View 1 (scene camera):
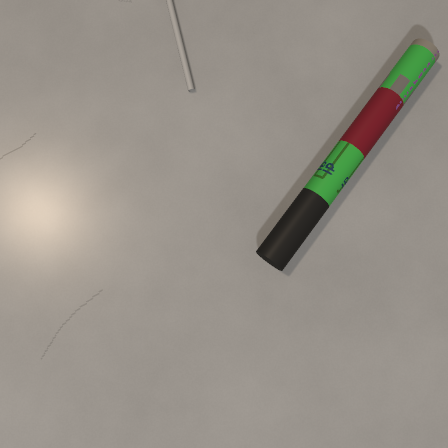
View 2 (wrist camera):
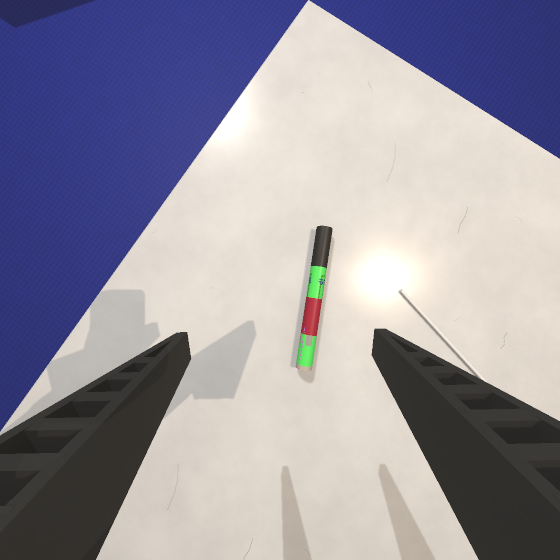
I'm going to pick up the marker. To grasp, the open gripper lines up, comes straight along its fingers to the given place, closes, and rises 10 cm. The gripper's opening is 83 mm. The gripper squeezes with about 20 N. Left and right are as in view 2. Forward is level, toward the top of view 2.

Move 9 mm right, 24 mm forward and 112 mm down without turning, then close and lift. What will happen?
The fingers miss it, and close on air.
